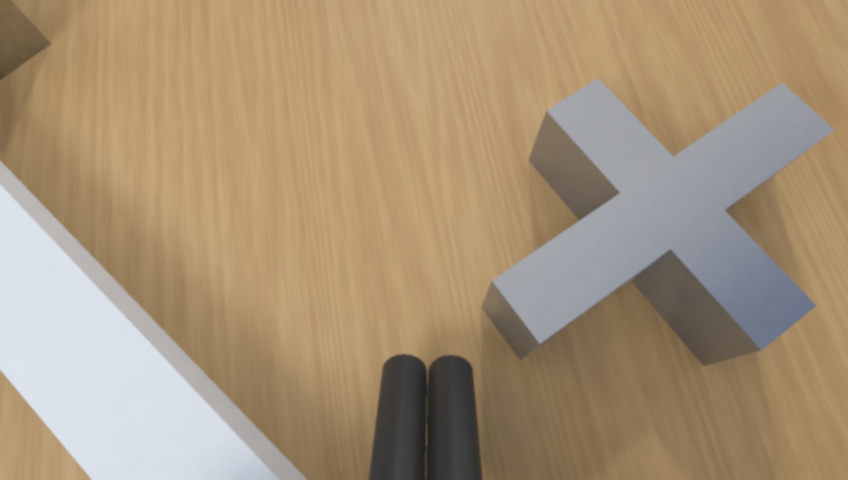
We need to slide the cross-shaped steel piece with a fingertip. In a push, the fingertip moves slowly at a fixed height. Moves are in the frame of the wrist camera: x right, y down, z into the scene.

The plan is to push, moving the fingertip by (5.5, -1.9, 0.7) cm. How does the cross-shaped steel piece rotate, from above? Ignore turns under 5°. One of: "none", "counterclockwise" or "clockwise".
counterclockwise
